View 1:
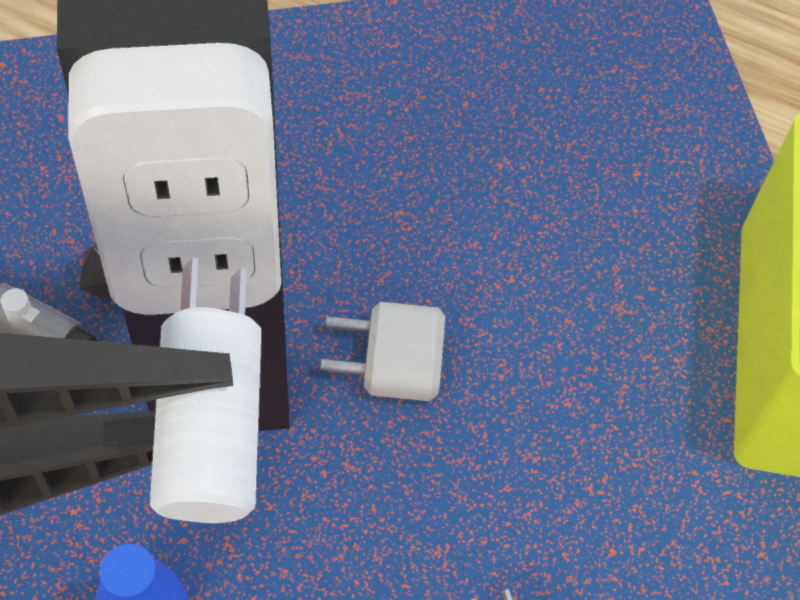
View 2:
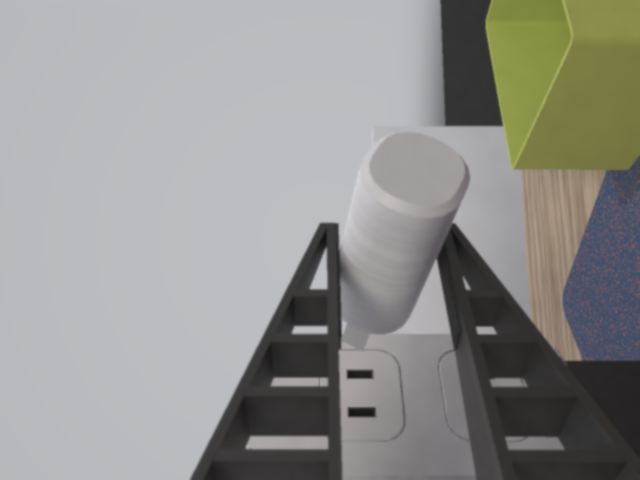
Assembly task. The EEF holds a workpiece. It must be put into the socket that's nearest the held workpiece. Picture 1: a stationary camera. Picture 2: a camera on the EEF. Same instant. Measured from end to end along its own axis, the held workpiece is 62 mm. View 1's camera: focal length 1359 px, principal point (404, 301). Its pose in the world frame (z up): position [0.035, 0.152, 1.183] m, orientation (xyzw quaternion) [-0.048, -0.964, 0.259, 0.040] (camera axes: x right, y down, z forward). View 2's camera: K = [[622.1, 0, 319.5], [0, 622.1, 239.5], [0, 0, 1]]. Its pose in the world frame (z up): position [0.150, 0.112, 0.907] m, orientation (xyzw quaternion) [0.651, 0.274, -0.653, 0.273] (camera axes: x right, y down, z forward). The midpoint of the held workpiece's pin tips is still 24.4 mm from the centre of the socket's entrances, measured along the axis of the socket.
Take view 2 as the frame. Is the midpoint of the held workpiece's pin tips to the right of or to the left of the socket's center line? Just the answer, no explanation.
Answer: left
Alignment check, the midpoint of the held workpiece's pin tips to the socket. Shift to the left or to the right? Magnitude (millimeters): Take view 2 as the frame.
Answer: right, 1 mm
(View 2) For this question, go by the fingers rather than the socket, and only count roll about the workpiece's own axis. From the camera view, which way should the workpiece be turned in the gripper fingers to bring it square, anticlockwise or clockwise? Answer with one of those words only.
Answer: anticlockwise
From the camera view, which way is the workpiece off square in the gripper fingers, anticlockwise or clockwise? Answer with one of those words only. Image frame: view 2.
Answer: clockwise
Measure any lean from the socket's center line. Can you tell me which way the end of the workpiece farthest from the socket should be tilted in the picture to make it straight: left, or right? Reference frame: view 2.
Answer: Left
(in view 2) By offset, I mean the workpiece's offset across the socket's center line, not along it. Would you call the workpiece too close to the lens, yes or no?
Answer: No
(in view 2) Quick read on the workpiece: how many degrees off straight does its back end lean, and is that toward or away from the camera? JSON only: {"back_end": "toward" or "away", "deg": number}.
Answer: {"back_end": "toward", "deg": 5}
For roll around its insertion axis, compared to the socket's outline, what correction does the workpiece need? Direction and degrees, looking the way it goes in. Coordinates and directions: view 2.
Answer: Counterclockwise 27°
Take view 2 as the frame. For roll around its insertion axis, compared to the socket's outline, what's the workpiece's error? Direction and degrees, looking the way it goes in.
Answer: Clockwise 27°
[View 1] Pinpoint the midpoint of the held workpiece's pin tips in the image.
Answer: (214, 267)
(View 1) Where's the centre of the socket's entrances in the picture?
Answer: (187, 188)
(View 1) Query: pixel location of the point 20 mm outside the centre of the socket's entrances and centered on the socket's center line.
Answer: (190, 254)
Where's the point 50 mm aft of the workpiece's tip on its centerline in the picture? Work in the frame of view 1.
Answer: (205, 462)
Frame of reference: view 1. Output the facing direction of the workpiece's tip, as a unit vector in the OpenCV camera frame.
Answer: [-0.01, -0.92, 0.39]
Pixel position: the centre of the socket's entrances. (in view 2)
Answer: (360, 392)
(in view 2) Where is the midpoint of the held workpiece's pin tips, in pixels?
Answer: (362, 327)
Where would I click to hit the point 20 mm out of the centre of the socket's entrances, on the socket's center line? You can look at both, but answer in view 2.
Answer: (364, 354)
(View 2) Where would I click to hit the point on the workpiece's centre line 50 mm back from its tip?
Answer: (404, 206)
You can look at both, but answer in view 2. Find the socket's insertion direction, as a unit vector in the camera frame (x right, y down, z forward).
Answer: [0.00, 0.70, 0.71]
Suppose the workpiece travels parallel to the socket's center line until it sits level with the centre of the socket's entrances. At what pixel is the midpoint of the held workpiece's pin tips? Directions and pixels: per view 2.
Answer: (358, 375)
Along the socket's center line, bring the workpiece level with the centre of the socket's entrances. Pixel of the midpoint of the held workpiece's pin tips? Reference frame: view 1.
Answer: (210, 185)
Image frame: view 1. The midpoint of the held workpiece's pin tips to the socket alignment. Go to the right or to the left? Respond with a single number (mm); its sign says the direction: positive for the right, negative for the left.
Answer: -6
